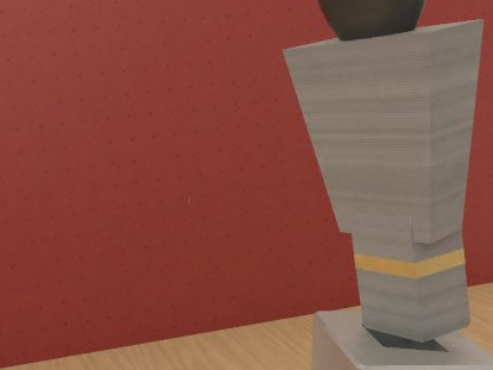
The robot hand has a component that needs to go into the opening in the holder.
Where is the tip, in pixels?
[409, 325]

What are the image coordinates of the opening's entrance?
[400, 335]

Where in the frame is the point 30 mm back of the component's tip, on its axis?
[382, 87]

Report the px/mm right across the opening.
8.4

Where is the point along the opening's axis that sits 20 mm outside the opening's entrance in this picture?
[408, 174]

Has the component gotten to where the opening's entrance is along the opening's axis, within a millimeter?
Yes

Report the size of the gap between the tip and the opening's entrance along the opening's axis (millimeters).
0.9 mm

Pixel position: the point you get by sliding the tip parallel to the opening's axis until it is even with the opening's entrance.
[408, 333]

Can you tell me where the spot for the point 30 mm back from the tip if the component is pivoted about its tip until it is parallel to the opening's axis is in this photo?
[422, 82]

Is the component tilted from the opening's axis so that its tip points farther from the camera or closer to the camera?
Farther

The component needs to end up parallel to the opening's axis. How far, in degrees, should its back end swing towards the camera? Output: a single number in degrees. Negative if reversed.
-8

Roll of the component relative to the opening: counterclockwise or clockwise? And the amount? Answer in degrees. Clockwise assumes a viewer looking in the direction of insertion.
Counterclockwise, 33 deg

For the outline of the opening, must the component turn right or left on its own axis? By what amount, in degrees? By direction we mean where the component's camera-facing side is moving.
Left, 33 deg

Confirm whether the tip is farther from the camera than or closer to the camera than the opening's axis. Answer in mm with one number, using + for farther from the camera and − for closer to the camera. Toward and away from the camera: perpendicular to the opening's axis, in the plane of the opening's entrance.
1.2

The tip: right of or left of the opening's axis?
Right

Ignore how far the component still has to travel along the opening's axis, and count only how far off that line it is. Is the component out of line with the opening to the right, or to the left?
right
